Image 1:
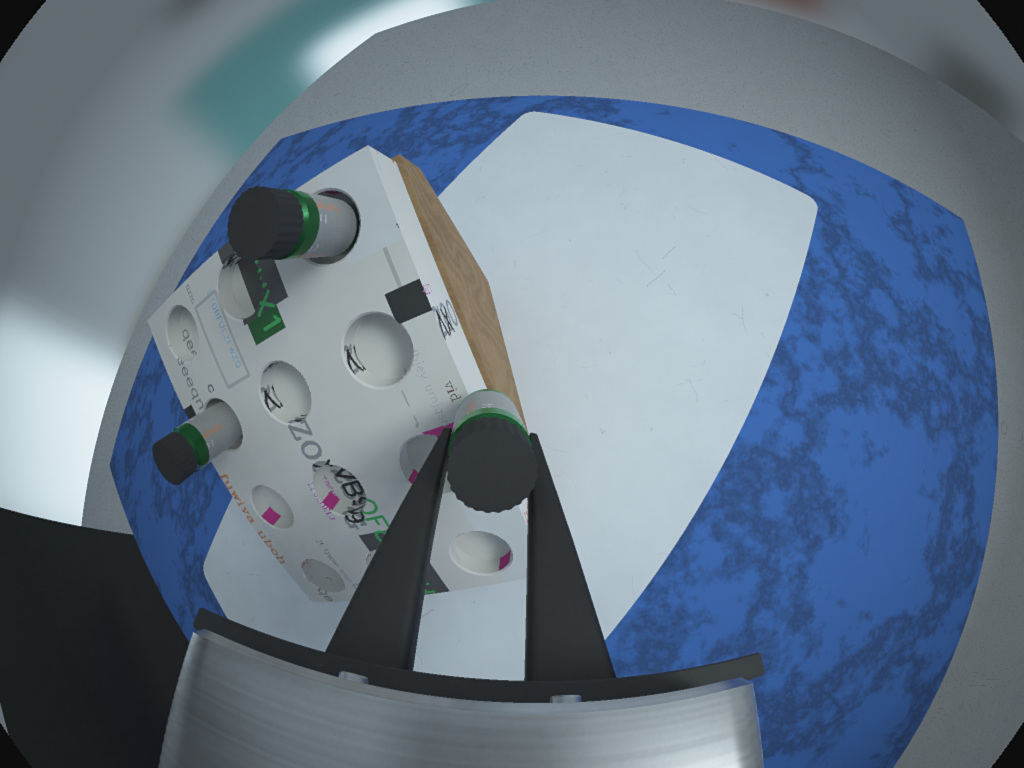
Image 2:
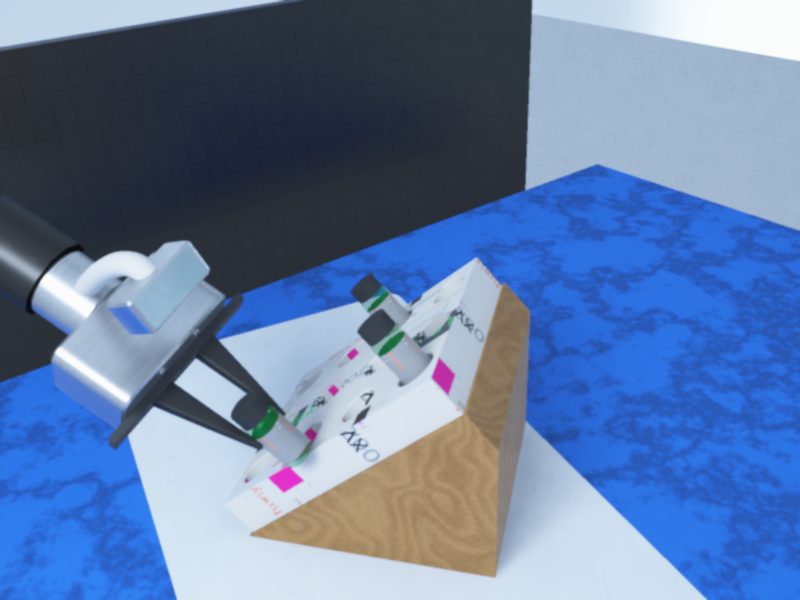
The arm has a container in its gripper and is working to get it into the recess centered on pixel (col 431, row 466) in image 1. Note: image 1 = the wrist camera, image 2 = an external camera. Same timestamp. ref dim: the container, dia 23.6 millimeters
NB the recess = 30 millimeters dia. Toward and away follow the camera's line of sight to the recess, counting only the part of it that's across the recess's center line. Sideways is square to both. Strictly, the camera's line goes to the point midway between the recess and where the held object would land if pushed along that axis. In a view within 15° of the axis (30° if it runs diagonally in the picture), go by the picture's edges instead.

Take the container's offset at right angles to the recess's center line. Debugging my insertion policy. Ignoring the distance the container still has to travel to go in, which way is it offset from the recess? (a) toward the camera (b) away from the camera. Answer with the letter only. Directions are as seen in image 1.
a
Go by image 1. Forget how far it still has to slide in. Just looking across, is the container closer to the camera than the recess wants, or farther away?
closer
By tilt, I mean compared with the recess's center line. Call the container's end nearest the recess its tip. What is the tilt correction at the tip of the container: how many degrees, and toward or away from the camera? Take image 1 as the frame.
13° toward the camera
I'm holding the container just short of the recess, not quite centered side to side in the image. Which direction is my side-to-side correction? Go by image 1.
Leftward.
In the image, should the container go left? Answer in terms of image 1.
Yes
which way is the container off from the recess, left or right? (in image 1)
right
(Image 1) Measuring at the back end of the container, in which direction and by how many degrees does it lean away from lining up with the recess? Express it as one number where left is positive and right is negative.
-4°
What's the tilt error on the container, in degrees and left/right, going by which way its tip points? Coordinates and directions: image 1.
4° left
